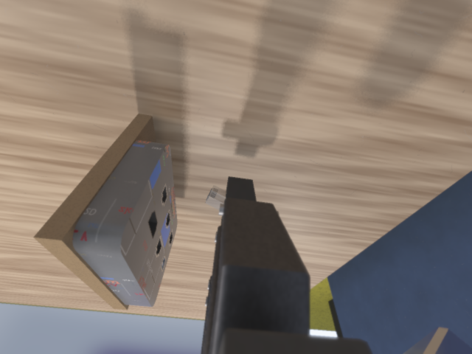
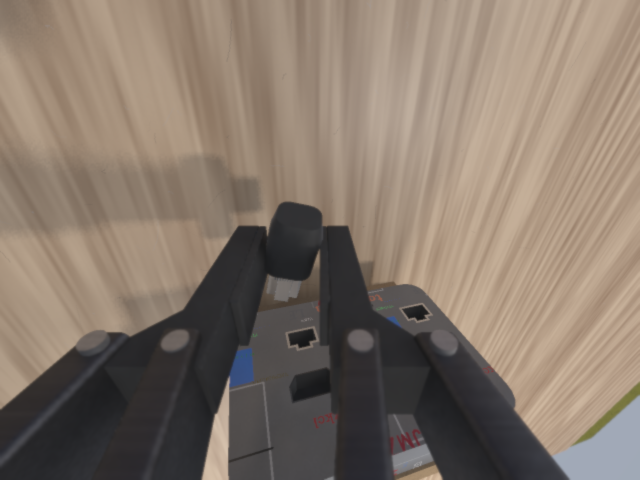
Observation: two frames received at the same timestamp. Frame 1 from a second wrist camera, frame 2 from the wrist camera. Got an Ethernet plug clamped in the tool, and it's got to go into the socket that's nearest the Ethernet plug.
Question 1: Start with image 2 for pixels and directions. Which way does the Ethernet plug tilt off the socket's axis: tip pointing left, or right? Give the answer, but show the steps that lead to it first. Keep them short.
Tip at (282, 288)
30 mm back along its center line: (295, 234)
If it were straight, that would be at (276, 220)
The difference has a component of 18.3 px right
At about 3.12 px/mm, that's 18.3 / 3.12 = 5.9 mm
Its tail end leans asin(5.9 / 30) = 11° that way, so its tip points left
Answer: left
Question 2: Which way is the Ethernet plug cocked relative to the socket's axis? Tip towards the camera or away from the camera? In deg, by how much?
away, 15 degrees
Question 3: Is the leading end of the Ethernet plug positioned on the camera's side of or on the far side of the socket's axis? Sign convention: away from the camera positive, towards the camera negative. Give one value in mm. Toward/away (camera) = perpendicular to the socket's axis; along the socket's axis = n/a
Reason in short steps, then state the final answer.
Image 2: tip at (282, 288), socket at (302, 336)
Image 1: tip at (209, 194), socket at (164, 195)
Let g be the gap along the axis, d the offset away from image 2's camera, and s the offset to the right in image 2
s ≈ -6.6 mm
In image 2 it looks 18.1 mm out along the axis: 0.63 g + 0.77 d + 0.03 s = 18.1
In image 1 it looks 27.5 mm out along the axis: 0.97 g + 0.18 d + 0.18 s = 27.5
Solving: g = 29.7 mm, d = -0.5 mm
Answer: -0.5
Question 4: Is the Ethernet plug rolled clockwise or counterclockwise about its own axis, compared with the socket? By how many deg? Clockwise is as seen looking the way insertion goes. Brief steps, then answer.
Across its tip, its midline runs from (267, 286) to (297, 291)
Matched to the socket, that would run from (267, 289) to (297, 287)
So it's rolled about 15° clockwise
Answer: clockwise, 15 degrees
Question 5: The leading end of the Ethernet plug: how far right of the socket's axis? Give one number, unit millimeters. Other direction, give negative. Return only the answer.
-6.6
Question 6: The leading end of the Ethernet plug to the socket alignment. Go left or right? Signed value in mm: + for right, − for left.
6.6
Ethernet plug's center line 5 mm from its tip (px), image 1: (216, 197)
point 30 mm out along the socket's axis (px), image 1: (209, 200)
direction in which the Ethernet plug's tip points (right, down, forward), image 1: [-0.90, -0.44, 0.02]
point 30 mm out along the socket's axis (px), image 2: (299, 285)
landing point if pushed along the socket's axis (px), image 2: (287, 339)
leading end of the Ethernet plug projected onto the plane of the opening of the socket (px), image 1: (163, 188)
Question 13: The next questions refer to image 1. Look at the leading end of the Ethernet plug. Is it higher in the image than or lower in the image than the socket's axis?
higher
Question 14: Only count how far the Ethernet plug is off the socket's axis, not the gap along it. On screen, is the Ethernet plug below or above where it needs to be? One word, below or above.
above
